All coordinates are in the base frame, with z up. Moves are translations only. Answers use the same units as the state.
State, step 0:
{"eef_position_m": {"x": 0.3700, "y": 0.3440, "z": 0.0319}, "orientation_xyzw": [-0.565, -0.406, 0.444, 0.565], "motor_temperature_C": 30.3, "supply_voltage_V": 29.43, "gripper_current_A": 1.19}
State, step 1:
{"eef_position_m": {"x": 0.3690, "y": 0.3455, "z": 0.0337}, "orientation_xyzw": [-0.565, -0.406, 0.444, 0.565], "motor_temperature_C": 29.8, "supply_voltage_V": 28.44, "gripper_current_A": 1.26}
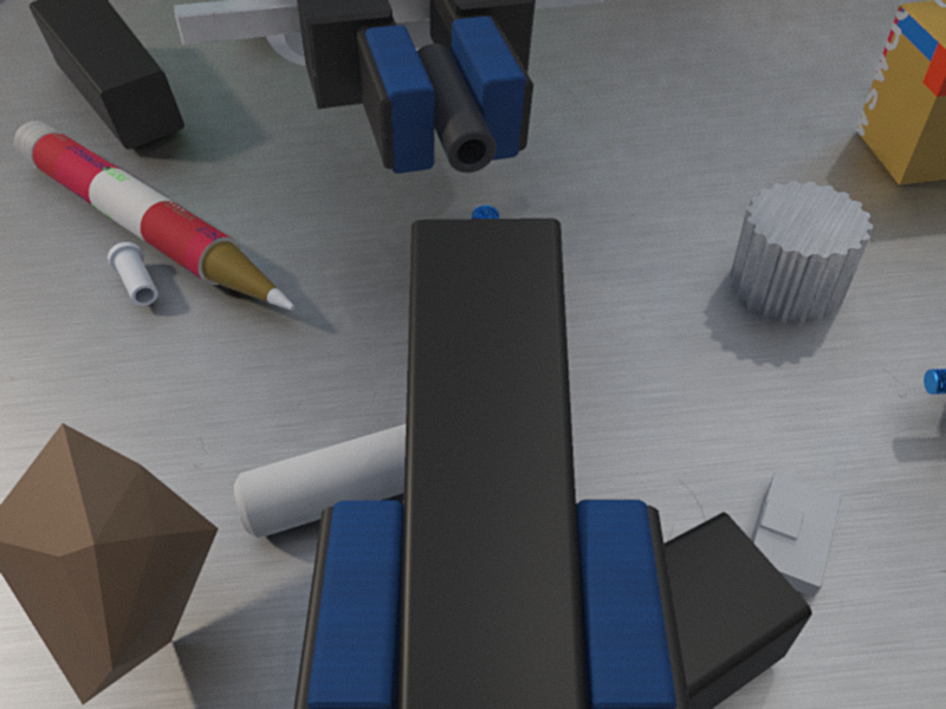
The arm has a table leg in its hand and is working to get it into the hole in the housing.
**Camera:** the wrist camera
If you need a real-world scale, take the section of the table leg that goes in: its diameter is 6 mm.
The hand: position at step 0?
{"x": 0.3700, "y": 0.3440, "z": 0.0319}
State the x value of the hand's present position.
0.3690 m
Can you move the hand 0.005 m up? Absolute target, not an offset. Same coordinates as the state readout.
{"x": 0.3690, "y": 0.3455, "z": 0.0387}
